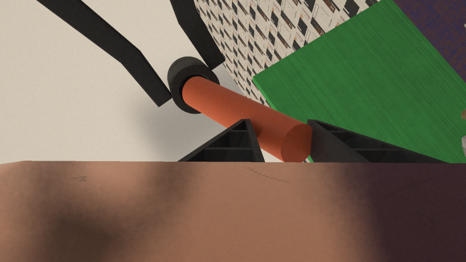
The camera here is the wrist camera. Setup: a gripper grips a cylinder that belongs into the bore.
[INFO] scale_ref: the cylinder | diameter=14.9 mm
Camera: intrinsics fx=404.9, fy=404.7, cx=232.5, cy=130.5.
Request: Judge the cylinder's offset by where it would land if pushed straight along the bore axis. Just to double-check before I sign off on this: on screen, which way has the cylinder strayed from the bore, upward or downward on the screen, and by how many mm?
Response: Upward, 1.9 mm

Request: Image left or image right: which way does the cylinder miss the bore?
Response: Image left

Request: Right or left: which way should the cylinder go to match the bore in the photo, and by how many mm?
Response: Right, 1.4 mm

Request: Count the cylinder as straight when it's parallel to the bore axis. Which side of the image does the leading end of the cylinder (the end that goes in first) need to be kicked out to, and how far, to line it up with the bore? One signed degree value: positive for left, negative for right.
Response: -21°

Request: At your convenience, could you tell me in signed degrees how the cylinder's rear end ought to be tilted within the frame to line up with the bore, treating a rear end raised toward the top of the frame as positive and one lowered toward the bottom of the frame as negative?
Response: +5°
